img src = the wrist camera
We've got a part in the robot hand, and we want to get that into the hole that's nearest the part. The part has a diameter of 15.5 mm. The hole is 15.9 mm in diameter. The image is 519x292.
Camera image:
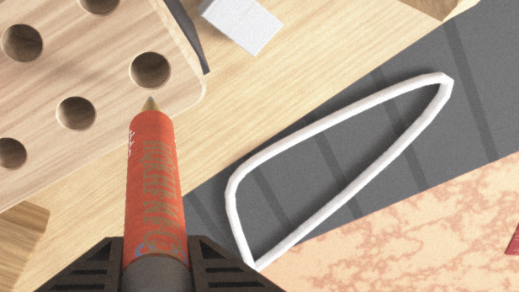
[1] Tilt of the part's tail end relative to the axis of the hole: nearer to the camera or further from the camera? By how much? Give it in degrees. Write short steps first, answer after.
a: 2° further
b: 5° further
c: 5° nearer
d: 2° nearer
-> If it were straight, the part would be seen about 25° from end-on
It's seen about 27° from end-on
Its tail end leans 27 - 25 = 2° further from the camera, so its leading end points nearer to the camera
So: a
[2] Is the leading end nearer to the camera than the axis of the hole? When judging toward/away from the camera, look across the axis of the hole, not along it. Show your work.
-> Leading end at [150, 98], hole at [150, 71]
Gap along the axis ≈ 7.7 mm
Pushed straight in, it lands at [150, 90]
Its miss has a component of 19.0 px further from the camera
Scale that way ≈ 2.27 px/mm
Offset = 19.0 / 2.27 = 8.4 mm
So: no
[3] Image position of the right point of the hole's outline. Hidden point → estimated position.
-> [169, 70]
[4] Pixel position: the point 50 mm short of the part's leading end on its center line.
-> [152, 174]
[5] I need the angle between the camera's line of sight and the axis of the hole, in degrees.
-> 22°
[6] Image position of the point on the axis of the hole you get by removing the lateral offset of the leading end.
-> [150, 78]
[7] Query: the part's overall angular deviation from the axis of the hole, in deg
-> 2°
